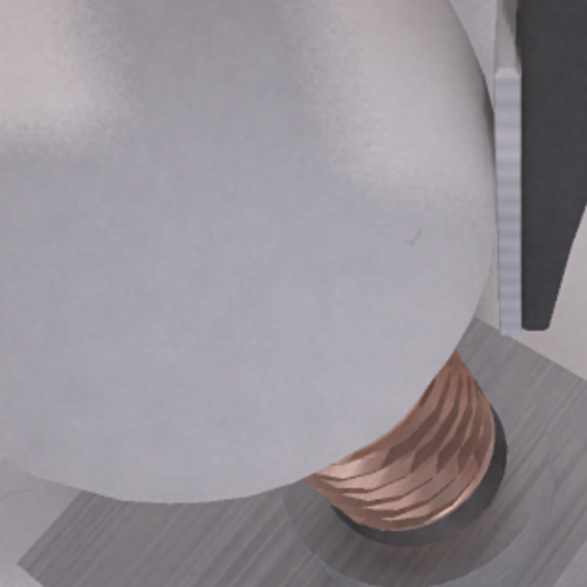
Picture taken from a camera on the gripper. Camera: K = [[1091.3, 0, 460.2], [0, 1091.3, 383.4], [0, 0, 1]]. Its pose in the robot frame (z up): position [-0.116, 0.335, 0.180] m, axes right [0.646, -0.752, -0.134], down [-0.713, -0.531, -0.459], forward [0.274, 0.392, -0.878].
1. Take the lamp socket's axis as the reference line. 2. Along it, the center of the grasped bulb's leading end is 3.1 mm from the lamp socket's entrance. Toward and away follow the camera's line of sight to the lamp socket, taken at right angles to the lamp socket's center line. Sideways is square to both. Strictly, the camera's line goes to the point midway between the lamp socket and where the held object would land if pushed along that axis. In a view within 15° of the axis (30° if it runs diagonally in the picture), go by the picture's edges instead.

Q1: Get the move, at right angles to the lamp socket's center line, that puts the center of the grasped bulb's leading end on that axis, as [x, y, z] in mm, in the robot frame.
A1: [-0.1, -0.1, 0.0]
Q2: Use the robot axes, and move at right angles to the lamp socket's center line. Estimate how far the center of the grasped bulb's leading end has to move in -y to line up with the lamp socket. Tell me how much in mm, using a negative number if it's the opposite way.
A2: 0.1
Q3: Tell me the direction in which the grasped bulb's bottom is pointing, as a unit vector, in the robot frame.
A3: [0.11, -0.14, -0.98]
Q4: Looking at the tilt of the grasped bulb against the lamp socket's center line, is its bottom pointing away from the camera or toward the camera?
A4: toward
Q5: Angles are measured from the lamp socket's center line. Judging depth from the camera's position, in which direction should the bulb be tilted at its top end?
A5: Toward the camera's position
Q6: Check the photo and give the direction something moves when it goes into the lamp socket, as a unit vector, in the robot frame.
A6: [0.00, 0.00, -1.00]
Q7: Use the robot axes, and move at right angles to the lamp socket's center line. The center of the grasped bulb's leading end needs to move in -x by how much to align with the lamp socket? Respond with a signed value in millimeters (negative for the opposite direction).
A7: 0.1
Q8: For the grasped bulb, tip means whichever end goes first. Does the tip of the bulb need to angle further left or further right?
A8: Further left
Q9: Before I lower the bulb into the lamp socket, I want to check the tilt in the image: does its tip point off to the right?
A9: Yes
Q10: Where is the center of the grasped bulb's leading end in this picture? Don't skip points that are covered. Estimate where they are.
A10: (409, 446)
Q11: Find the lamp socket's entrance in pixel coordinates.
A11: (412, 455)
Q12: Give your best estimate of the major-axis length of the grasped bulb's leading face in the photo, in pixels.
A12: 172 px
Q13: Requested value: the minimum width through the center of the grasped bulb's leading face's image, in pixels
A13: 145 px
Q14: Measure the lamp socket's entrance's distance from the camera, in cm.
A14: 15.3 cm
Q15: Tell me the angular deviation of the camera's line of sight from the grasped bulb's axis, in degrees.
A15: 32°
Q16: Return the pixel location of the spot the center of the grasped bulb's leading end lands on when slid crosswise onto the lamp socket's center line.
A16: (408, 446)
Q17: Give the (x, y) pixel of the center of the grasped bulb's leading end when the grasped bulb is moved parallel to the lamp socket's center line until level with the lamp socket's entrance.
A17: (412, 455)
